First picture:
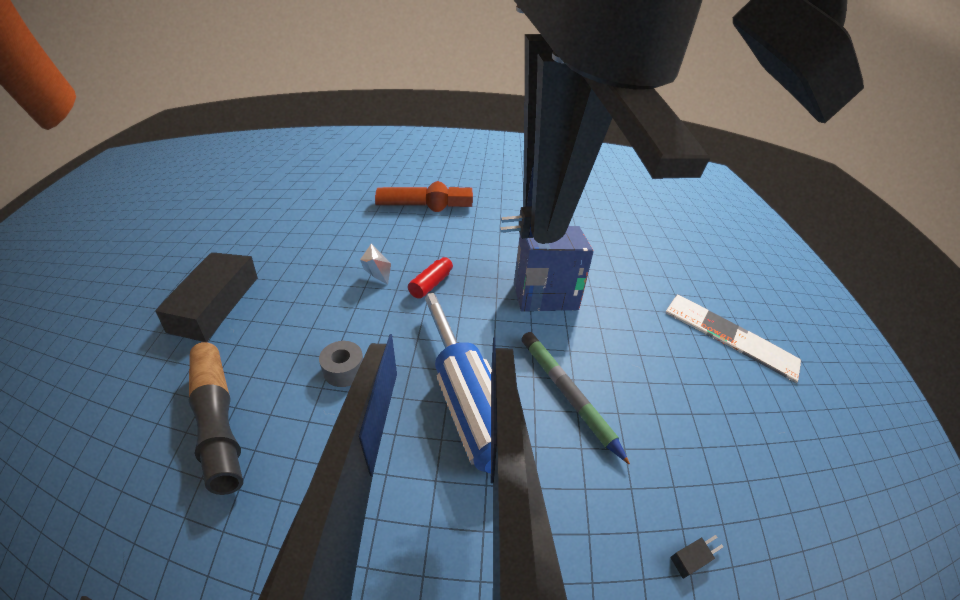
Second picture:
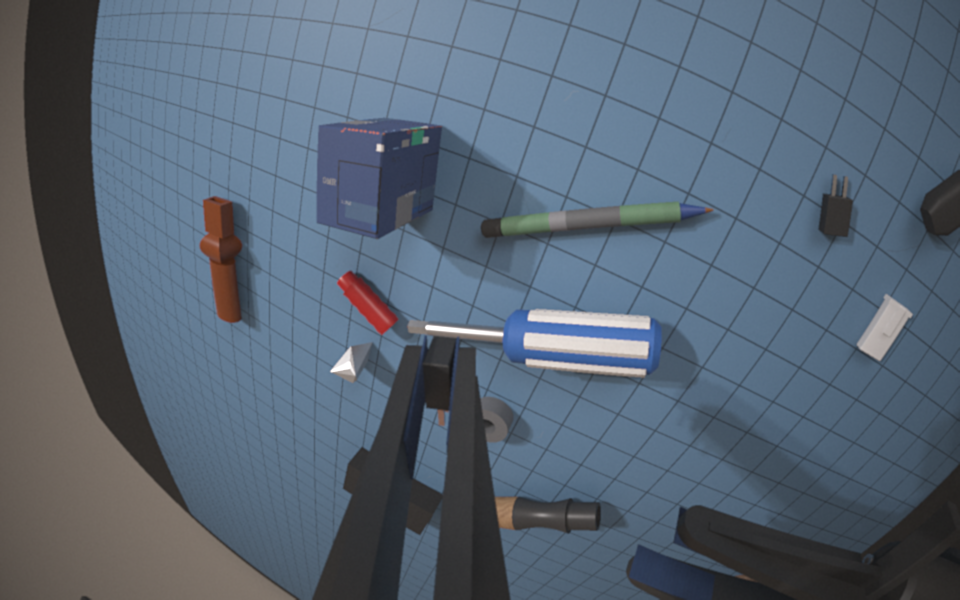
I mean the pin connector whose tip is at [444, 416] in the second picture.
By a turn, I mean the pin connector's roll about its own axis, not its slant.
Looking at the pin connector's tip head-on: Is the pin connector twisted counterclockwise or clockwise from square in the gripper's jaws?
Counterclockwise
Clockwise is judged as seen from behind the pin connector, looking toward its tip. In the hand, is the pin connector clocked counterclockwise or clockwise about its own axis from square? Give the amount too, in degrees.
7 deg clockwise
